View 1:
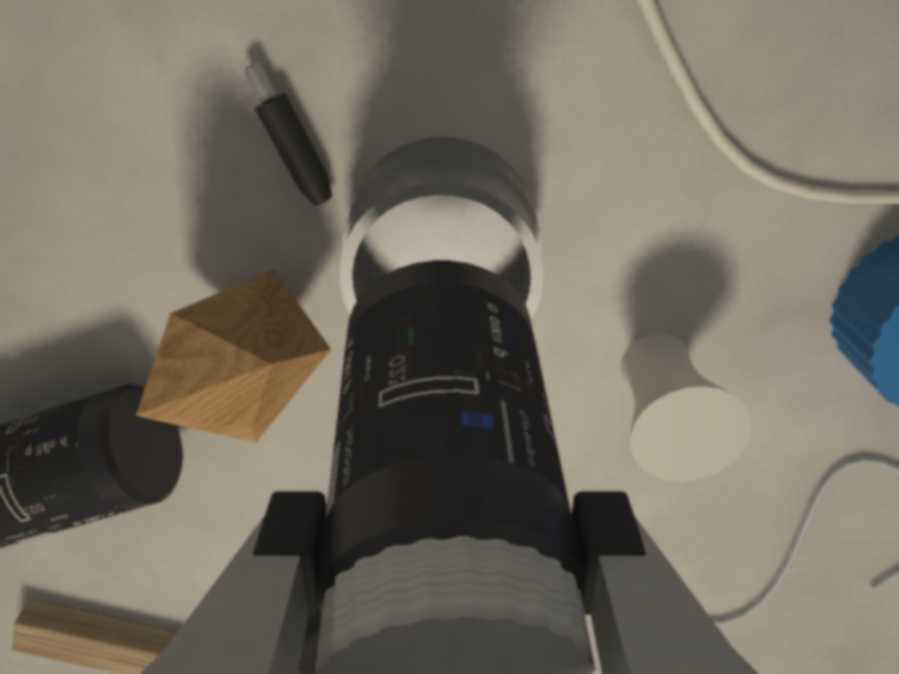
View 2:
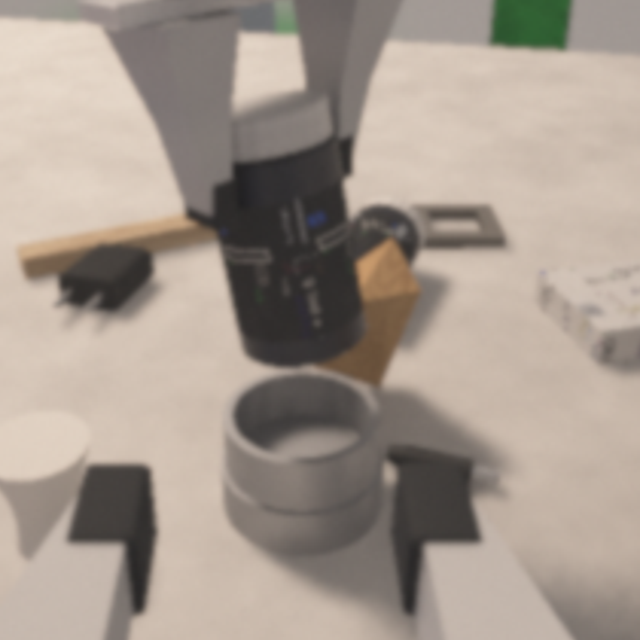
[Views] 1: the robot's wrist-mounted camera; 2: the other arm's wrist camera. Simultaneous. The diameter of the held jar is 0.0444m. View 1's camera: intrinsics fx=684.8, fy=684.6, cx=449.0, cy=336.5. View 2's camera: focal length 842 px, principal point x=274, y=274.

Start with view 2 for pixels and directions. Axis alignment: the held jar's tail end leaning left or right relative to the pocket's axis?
left

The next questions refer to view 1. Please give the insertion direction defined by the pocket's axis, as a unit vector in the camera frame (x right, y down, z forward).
[0.00, -0.50, 0.87]

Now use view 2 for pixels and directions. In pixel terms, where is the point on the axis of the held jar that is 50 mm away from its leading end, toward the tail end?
x=279, y=205

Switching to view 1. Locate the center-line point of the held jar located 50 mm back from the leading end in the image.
x=447, y=502

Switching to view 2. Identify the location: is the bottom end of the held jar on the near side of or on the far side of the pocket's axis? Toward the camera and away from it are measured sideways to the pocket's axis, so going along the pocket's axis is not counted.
near side

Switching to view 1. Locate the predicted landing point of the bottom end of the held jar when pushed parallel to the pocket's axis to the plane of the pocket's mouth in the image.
x=440, y=275

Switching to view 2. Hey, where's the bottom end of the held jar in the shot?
x=304, y=340

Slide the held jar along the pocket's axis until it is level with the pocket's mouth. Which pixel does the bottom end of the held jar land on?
x=305, y=414

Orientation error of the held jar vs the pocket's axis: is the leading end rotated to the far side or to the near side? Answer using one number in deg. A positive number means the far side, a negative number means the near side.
-6

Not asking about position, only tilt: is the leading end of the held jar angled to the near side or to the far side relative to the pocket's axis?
near side

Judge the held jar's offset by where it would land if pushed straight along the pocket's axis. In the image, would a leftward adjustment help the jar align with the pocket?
Yes

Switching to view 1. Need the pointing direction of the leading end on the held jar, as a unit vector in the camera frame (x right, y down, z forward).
[-0.04, -0.65, 0.76]

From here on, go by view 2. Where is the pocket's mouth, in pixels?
x=301, y=412

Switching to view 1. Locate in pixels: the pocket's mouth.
x=441, y=281

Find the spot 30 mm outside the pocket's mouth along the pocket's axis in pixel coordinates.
x=440, y=334

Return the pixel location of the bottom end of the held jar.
x=439, y=331

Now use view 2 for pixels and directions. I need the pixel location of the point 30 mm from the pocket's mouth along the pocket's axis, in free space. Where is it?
x=300, y=343

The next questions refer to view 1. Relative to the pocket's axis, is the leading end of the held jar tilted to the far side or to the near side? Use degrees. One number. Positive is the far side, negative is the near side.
-10
